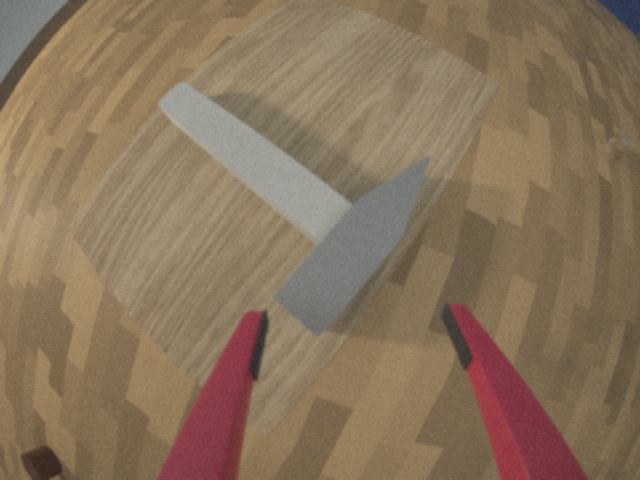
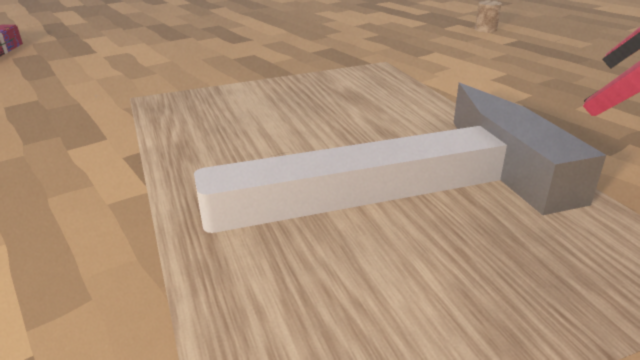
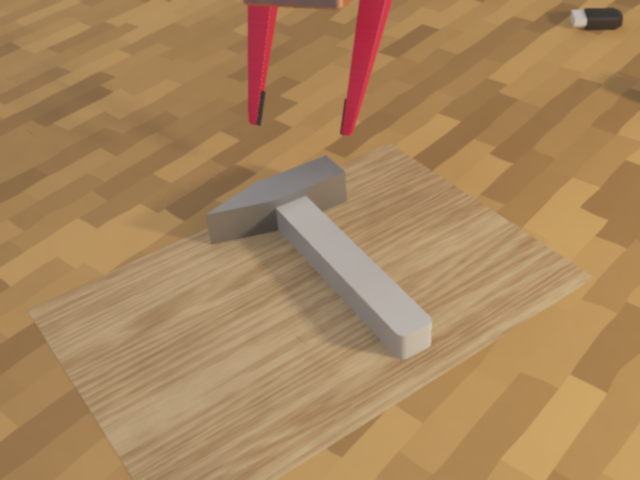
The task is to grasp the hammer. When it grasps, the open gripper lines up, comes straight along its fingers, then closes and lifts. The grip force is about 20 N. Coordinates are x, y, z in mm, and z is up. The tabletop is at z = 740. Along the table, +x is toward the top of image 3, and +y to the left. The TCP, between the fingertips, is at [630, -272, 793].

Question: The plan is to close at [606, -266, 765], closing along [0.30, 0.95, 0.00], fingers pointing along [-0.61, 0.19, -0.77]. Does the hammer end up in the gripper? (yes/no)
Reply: no

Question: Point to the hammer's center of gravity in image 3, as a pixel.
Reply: [291, 204]
